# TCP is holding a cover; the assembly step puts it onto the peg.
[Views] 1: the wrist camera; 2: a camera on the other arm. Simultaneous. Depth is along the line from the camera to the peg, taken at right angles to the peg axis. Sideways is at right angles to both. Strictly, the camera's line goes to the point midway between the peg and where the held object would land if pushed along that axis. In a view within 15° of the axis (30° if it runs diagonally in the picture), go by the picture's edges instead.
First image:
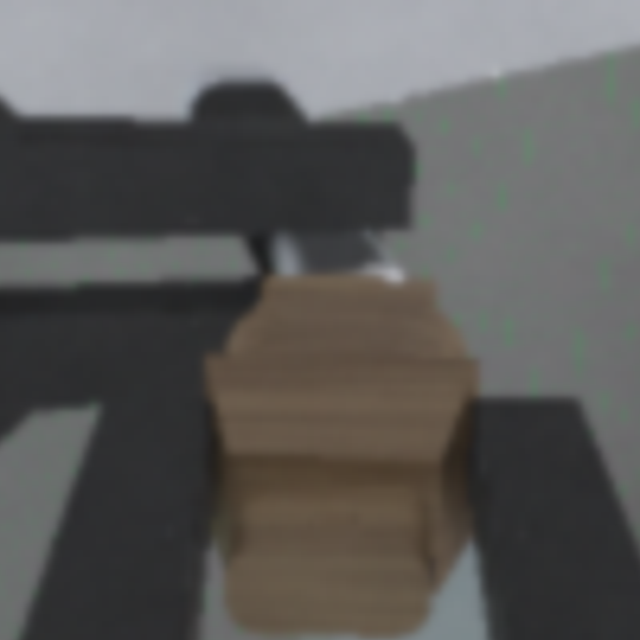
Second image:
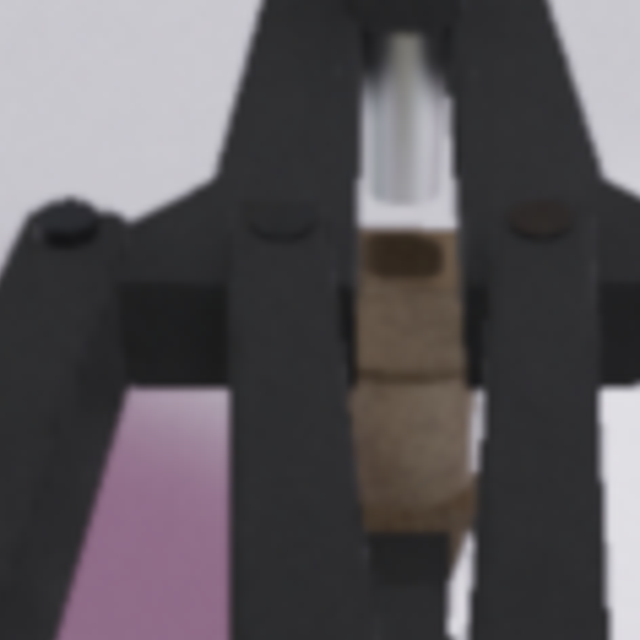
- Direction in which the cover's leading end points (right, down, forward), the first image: [0.07, -0.40, 0.91]
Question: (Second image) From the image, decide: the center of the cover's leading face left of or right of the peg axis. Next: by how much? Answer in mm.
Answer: 0 mm
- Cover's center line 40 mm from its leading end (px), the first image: [331, 553]
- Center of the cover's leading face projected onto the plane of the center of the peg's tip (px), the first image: [332, 306]
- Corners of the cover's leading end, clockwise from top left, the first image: [264, 273], [439, 276], [436, 401], [266, 398]
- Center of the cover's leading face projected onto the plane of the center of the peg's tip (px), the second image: [402, 186]
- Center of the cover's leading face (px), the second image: [402, 255]
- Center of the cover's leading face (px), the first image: [351, 338]
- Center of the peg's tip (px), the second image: [404, 172]
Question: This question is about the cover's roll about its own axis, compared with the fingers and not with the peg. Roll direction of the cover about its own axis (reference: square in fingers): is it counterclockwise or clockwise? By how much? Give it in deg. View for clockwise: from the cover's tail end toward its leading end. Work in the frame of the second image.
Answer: 0°
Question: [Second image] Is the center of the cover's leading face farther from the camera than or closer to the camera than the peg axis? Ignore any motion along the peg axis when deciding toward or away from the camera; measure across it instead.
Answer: Closer
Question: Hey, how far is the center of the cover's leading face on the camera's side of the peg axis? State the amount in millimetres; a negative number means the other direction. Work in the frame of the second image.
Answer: 2
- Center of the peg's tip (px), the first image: [355, 303]
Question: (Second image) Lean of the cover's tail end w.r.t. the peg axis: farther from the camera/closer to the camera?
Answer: Closer
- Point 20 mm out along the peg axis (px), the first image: [403, 382]
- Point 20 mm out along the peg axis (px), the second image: [403, 329]
